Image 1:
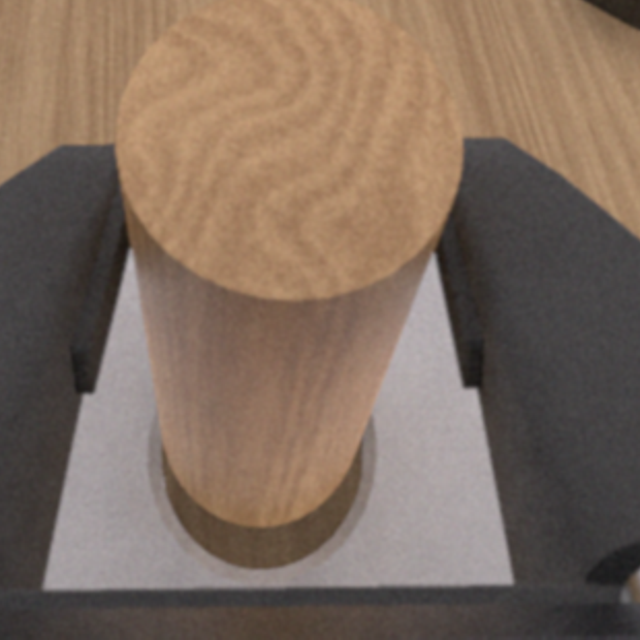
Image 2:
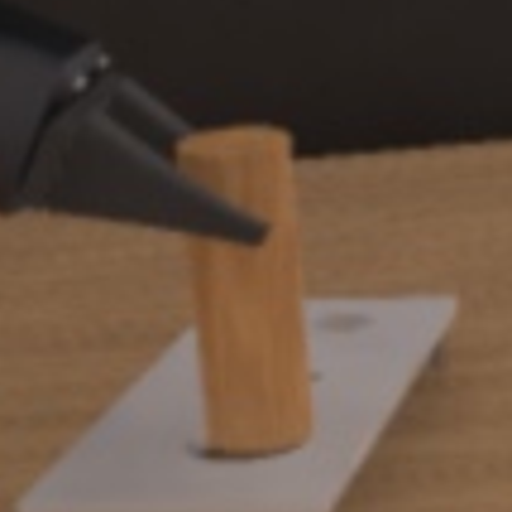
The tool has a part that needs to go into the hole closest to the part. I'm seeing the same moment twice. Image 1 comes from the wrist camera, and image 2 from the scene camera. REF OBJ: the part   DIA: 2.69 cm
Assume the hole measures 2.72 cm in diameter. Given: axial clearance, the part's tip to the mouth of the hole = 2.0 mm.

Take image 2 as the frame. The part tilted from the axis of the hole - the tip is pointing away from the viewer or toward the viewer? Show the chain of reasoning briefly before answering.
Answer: If it were straight, the part would be seen about 73° from end-on
It's seen about 70° from end-on
Its top leans 73 - 70 = 3° toward the viewer, so its tip points away from the viewer
So: away
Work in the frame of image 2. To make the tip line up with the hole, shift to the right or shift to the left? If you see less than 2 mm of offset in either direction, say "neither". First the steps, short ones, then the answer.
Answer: Tip at (260,432), hole at (246,441)
Gap along the axis ≈ 2.0 mm
Pushed straight in, it lands at (261,440)
Its miss has a component of 15.0 px to the right
Scale that way ≈ 4.07 px/mm
Offset = 15.0 / 4.07 = 3.7 mm
So: left
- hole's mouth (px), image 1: (262,442)
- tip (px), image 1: (261,407)
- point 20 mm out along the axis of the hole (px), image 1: (259,395)
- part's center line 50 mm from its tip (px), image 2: (241,235)
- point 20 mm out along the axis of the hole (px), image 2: (239,362)
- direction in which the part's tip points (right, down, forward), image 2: [0.09, 0.95, 0.29]
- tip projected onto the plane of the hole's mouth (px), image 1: (261,412)
